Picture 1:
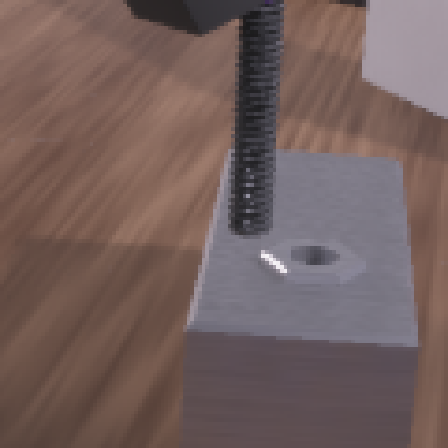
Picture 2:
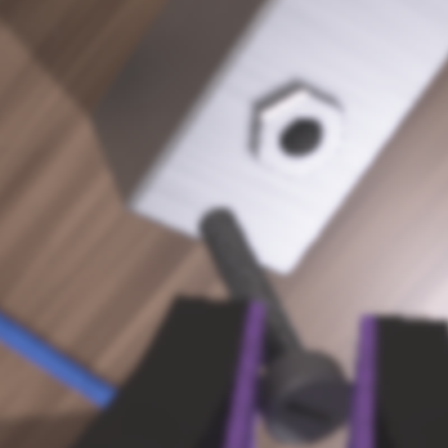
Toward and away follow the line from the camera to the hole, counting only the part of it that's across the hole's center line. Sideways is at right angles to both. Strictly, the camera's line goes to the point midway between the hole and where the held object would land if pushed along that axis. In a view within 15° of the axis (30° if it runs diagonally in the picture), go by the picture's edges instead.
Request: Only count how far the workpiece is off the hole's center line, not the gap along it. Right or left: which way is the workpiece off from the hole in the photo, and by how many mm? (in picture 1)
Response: Left, 9.0 mm
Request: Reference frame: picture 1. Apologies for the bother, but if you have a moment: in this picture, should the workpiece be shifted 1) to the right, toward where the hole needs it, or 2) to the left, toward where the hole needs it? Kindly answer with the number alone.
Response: 1
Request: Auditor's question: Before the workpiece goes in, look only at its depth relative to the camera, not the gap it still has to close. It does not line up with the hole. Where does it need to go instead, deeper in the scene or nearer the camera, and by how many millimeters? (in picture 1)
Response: Deeper in the scene, 13.6 mm
